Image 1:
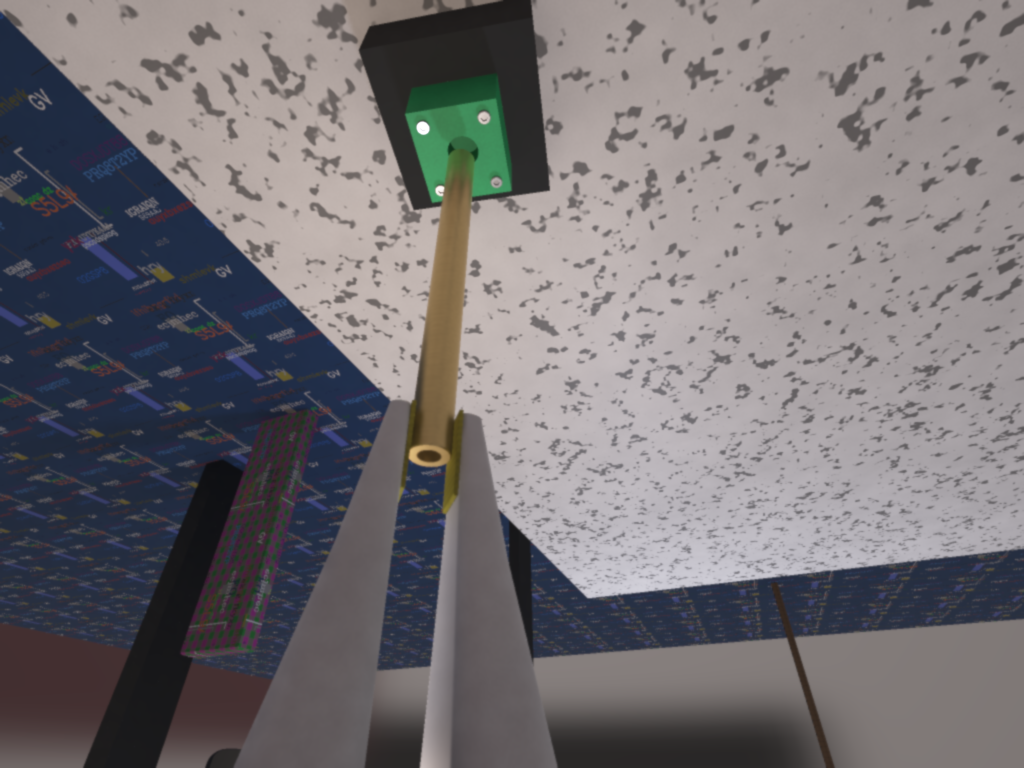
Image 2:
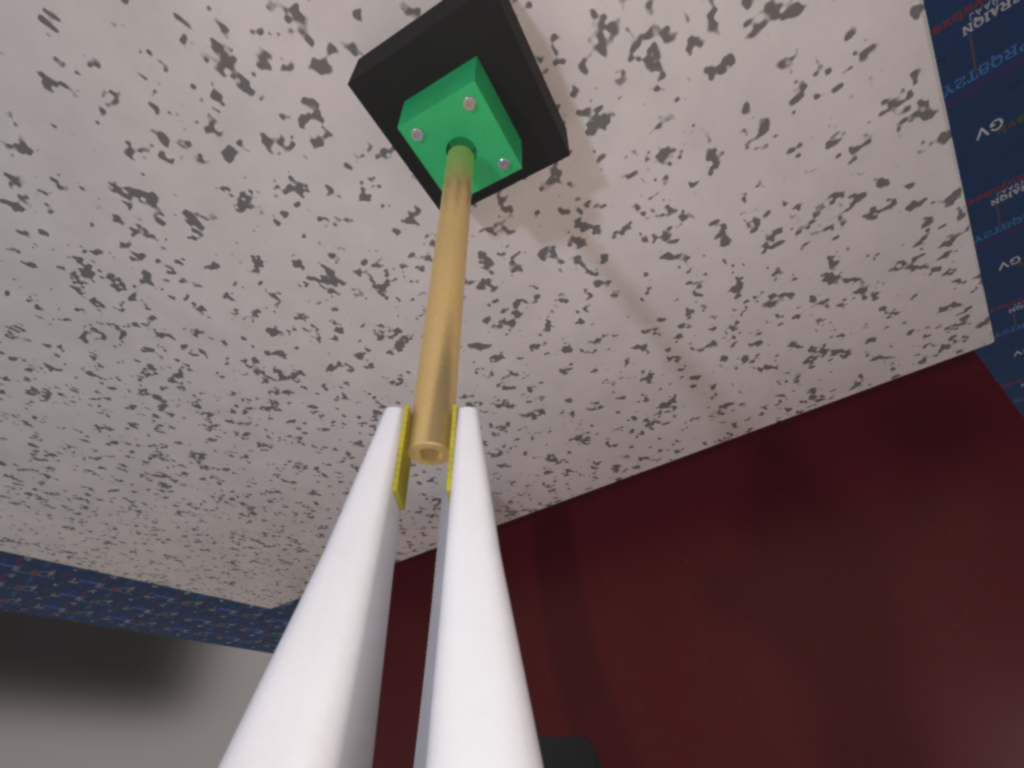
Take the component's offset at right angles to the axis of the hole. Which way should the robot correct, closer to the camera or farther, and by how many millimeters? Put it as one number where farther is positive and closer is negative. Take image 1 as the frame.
-0.8 mm
